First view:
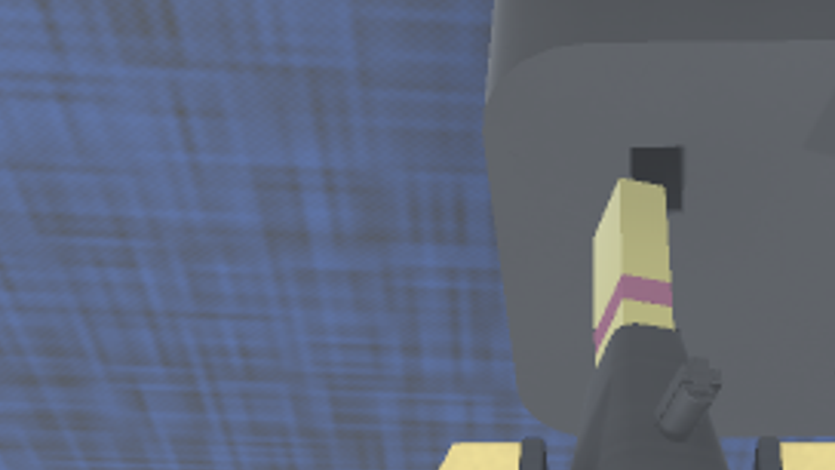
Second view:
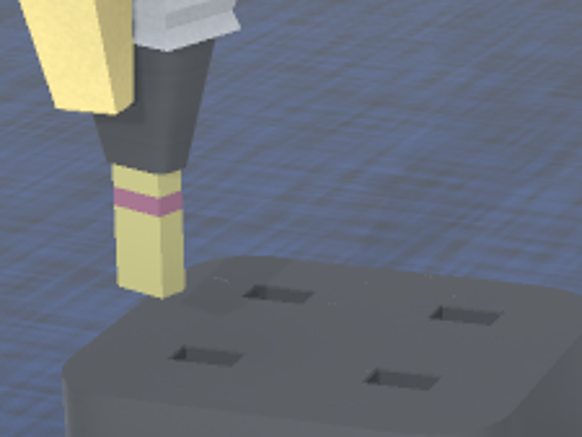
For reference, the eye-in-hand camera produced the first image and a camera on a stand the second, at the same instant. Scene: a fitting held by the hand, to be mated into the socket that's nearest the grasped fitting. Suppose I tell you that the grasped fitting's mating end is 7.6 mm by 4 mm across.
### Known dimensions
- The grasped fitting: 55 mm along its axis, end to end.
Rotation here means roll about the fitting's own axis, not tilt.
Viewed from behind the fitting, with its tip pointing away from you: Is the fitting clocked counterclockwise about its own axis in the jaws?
No
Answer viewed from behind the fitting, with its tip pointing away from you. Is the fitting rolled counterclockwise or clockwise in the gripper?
Clockwise
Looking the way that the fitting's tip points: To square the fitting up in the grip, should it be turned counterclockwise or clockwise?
Counterclockwise
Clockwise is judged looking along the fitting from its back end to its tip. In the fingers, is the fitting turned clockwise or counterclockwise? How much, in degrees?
Clockwise, 18°
